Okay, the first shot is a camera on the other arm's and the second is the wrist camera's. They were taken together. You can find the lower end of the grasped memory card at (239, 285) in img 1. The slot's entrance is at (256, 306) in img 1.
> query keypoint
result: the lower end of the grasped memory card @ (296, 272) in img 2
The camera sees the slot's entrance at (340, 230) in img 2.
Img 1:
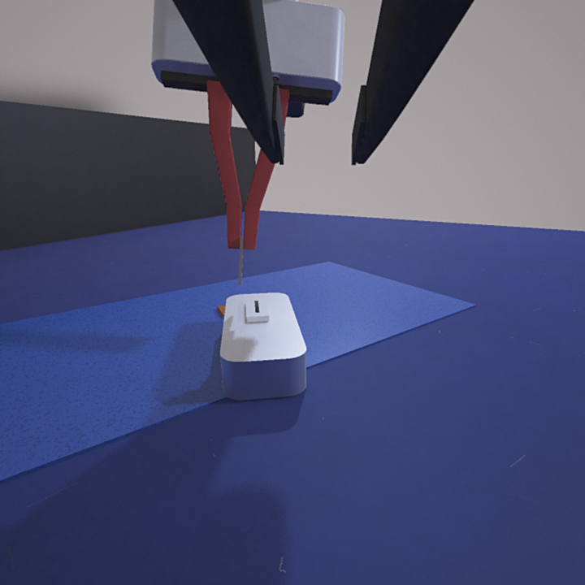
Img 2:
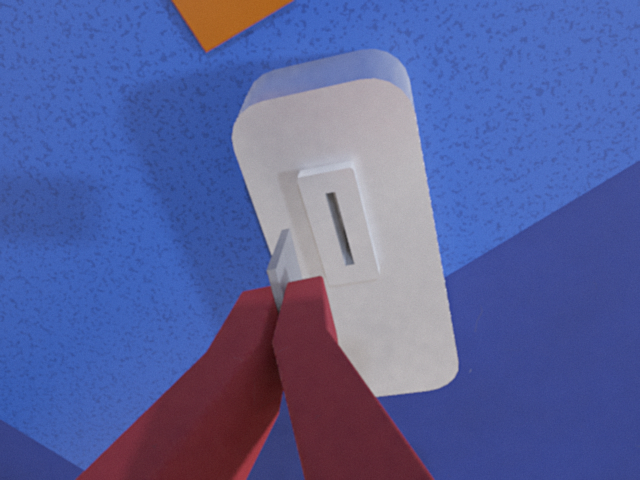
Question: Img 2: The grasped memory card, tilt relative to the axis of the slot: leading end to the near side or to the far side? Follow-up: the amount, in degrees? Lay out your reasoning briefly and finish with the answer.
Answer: Leading end at (296, 272)
10 mm back along its center line: (293, 285)
If it were straight, that would be at (293, 296)
The difference has a component of 9.8 px to the near side
At about 3.14 px/mm, that's 9.8 / 3.14 = 3.1 mm
Its rear end leans asin(3.1 / 10) = 18° that way, so its leading end points to the far side
Answer: far side, 18°
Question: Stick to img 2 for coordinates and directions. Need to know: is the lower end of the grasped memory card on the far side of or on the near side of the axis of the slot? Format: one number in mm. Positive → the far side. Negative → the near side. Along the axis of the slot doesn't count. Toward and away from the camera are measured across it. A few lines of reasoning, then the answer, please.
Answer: Img 2: leading end at (296, 272), slot at (340, 230)
Img 1: leading end at (239, 285), slot at (256, 306)
Let g be the gap along the axis, d the offset away from img 2's camera, and s the offset to the right in img 2
s ≈ -10.4 mm
In img 2 it looks 11.6 mm out along the axis: 0.55 g + 0.83 d + 0.05 s = 11.6
In img 1 it looks 15.2 mm out along the axis: 0.94 g - 0.33 d - 0.11 s = 15.2
Solving: g = 16.3 mm, d = 3.8 mm
Answer: +3.8
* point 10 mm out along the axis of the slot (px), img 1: (256, 293)
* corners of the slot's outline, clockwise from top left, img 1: (254, 300), (258, 300), (259, 312), (255, 312)
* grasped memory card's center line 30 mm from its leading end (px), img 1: (241, 241)
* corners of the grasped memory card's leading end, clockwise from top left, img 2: (281, 229), (289, 227), (311, 313), (303, 314)
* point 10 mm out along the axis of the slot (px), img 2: (339, 251)
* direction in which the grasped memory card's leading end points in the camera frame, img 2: [0.05, -0.28, 0.96]
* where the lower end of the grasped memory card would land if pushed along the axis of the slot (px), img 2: (302, 237)
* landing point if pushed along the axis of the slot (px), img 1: (241, 307)
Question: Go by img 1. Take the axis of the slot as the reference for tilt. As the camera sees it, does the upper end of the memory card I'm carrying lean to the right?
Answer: Yes
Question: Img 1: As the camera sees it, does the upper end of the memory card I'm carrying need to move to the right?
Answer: No
